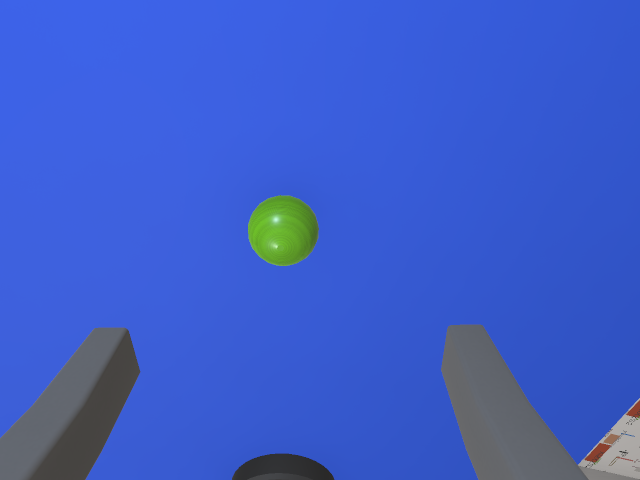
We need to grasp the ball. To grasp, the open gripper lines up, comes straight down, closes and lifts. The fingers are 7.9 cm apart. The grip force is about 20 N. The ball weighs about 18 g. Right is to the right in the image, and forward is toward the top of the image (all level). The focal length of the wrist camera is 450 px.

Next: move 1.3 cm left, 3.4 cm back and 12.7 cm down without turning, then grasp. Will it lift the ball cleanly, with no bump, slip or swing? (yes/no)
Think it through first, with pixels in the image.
Open fingertips: (210, 234) and (357, 233)
Their height above the table: 2.2 cm
Way in: clear.
The fingers overlap it by 1.6 cm from their tips.
Width at the pads: 3.7 cm
Once gripped, the pads press on it about 10° from head-on.
Weight: about 18 g
Center of mass: (283, 230), 0.1 cm horizontally from the middle of where it's gripped
The pads can hold that.
Answer: yes

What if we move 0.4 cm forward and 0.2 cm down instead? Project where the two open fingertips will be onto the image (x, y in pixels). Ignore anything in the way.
(134, 334) and (444, 332)

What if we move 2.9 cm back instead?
(154, 428) and (430, 427)

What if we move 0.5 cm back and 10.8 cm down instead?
(221, 200) and (388, 198)

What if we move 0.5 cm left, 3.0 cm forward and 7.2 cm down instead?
(176, 151) and (393, 148)

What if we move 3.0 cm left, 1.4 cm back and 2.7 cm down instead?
(82, 325) and (326, 323)

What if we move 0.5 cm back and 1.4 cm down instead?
(156, 331) and (430, 328)
